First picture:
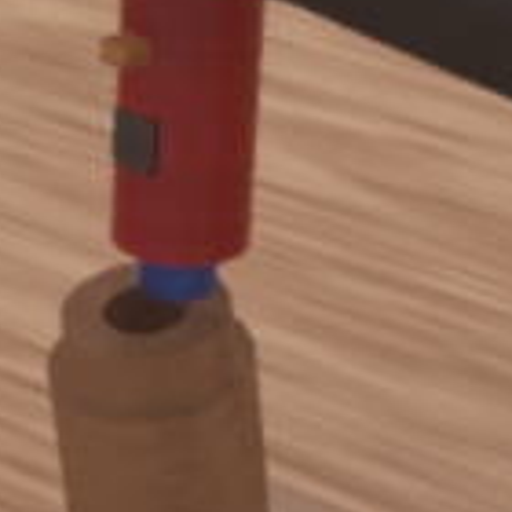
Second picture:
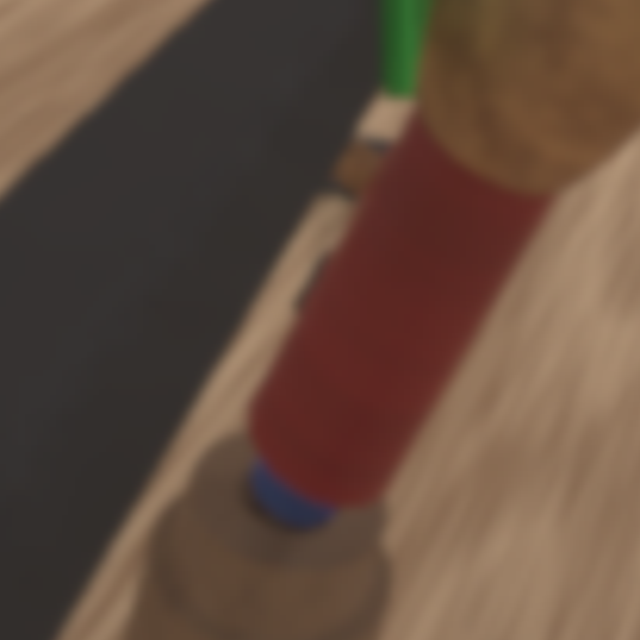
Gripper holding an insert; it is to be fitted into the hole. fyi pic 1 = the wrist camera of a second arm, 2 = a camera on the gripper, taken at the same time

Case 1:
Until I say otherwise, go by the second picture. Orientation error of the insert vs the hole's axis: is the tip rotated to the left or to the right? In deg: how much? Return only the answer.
left, 13°
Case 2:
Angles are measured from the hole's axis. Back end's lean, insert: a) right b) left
a
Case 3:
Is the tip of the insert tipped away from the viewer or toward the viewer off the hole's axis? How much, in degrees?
away, 2°
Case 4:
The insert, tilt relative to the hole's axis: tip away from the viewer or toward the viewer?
away
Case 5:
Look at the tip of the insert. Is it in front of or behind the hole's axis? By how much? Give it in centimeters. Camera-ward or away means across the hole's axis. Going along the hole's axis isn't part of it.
in front, 0.38 cm
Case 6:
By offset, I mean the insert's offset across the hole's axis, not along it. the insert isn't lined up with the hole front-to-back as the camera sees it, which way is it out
forward, toward the camera
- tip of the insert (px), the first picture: (178, 286)
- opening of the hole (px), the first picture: (146, 309)
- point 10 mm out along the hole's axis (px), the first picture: (136, 226)
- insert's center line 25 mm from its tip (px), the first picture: (190, 48)
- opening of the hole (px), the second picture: (289, 495)
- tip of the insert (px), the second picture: (293, 489)
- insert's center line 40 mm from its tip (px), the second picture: (518, 91)
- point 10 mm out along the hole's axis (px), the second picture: (318, 389)
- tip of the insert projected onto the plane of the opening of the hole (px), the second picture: (283, 526)
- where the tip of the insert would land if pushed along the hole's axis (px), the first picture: (180, 314)
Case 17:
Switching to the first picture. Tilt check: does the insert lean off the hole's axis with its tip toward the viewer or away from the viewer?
toward
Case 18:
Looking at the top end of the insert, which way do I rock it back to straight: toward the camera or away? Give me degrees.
Toward the camera, 11°
